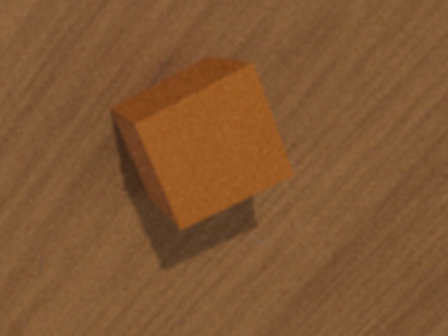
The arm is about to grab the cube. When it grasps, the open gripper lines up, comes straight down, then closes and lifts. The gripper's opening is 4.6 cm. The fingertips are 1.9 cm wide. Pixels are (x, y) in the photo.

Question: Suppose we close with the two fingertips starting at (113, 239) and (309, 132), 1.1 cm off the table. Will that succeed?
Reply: Yes
